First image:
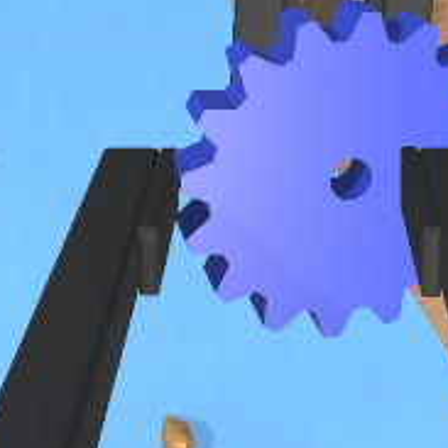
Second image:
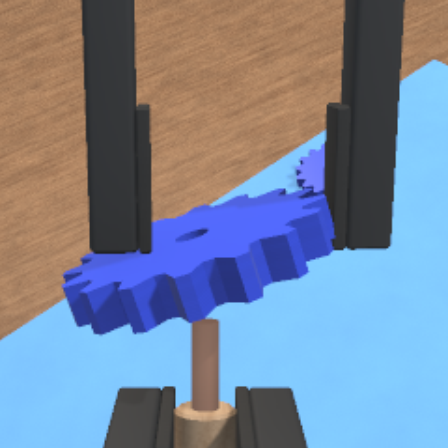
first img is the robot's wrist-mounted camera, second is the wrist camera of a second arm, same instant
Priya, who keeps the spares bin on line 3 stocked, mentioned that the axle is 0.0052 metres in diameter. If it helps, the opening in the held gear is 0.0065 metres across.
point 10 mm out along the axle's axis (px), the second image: [205, 267]
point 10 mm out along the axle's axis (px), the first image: [333, 150]
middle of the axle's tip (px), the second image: [205, 320]
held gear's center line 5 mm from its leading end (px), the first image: [344, 171]
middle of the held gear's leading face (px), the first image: [332, 158]
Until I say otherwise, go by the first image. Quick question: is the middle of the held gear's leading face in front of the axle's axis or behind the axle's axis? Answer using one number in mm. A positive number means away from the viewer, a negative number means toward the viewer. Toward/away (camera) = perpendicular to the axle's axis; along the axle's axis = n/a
+2
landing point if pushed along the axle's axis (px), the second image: [204, 318]
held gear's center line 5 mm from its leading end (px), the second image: [196, 248]
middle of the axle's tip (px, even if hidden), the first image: [331, 117]
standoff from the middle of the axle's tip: 9 mm
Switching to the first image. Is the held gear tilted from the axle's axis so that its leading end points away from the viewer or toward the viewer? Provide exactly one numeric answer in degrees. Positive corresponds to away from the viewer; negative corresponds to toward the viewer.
+6
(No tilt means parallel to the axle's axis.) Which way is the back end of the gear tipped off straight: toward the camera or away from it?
The back end is tipped toward the camera.
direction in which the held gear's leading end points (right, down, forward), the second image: [0.30, 0.92, 0.23]
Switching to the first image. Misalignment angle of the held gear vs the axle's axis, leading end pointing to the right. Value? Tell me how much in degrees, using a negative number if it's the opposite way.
-19
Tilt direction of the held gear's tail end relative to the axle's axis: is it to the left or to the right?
right
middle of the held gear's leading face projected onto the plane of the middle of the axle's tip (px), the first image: [331, 130]
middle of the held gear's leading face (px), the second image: [204, 273]
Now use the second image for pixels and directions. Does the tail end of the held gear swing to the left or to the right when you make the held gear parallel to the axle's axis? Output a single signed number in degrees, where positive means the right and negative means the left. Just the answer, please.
+18
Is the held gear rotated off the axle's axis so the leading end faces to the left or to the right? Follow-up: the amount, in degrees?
right, 18 degrees
